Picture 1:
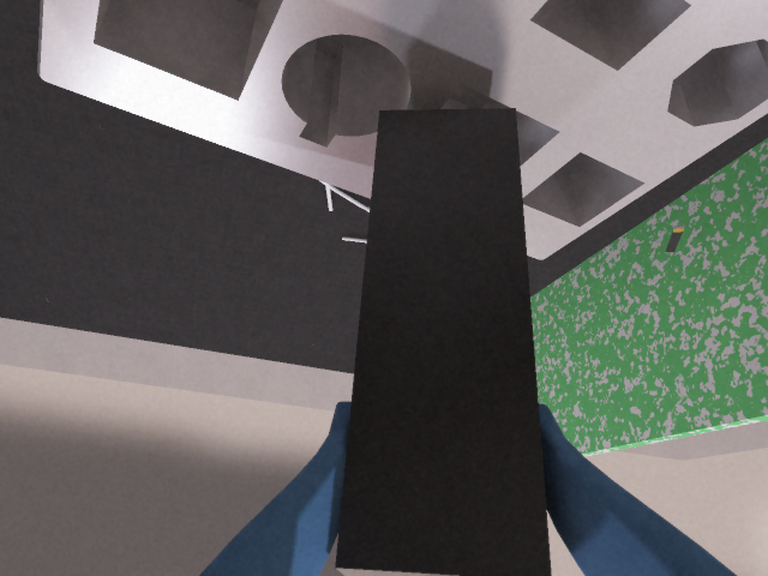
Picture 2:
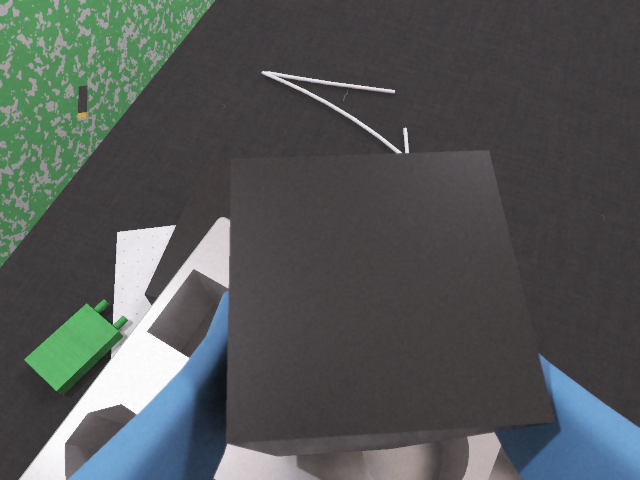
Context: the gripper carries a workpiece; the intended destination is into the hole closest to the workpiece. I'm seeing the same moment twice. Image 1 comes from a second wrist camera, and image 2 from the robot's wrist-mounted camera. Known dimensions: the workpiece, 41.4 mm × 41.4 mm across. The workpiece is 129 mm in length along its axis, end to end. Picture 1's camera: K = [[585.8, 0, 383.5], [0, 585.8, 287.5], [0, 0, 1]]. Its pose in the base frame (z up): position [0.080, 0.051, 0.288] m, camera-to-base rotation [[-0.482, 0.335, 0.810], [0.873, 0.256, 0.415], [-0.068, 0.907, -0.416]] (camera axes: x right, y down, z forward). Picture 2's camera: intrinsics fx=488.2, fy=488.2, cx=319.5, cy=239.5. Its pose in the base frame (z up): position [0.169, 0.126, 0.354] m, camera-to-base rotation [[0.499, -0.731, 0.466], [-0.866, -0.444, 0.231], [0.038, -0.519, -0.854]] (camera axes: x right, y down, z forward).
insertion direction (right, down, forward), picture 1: [0.02, -0.87, 0.49]
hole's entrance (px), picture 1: (475, 146)
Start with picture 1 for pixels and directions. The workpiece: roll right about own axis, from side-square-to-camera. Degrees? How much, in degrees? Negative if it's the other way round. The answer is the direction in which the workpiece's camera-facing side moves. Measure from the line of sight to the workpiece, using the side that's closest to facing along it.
0
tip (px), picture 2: (330, 393)
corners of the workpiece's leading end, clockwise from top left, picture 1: (379, 110), (515, 108), (502, 197), (388, 197)
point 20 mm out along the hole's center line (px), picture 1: (478, 190)
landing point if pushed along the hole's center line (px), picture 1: (444, 129)
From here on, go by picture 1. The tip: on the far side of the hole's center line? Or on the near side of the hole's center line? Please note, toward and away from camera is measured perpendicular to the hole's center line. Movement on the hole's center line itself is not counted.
near side
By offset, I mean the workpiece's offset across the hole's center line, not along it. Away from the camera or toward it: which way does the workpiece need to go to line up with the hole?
away
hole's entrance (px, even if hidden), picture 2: (302, 377)
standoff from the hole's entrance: 13 mm
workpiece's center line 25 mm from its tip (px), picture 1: (445, 216)
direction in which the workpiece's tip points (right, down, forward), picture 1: [0.06, -0.85, 0.52]
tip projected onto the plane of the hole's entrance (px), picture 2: (330, 398)
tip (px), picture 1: (445, 157)
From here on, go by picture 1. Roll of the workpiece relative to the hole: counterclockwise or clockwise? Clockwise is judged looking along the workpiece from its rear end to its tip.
counterclockwise
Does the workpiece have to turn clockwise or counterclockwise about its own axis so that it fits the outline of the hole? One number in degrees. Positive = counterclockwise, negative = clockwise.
-34
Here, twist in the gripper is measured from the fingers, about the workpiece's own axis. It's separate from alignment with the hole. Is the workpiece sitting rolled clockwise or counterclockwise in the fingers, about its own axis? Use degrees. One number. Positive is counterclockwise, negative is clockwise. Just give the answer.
3
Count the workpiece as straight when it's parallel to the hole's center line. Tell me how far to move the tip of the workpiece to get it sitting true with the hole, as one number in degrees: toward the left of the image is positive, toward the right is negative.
2°
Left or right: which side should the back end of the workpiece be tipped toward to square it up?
Right
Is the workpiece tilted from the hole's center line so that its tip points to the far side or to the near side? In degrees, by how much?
2 deg to the far side
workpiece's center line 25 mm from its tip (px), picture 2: (334, 384)
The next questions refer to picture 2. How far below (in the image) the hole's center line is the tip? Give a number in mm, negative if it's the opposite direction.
9
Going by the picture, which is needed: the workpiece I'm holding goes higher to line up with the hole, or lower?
higher
